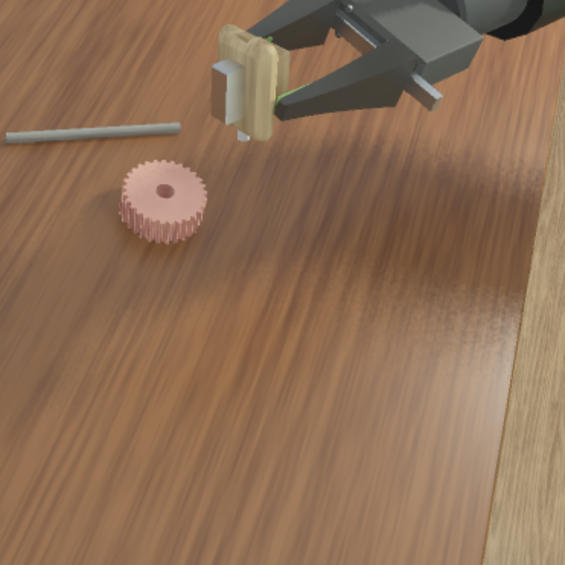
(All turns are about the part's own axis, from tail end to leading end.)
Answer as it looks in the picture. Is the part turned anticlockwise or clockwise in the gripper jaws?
Anticlockwise
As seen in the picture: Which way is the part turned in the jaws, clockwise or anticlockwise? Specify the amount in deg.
Anticlockwise, 16°
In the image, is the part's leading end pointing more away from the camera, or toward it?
Toward
